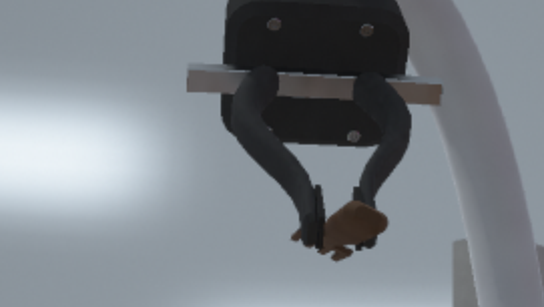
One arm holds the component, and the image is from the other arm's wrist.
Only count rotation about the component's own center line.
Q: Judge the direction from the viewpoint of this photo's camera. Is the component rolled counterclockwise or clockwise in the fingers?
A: clockwise

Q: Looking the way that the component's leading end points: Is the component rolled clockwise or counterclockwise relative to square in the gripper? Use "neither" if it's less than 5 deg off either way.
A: counterclockwise
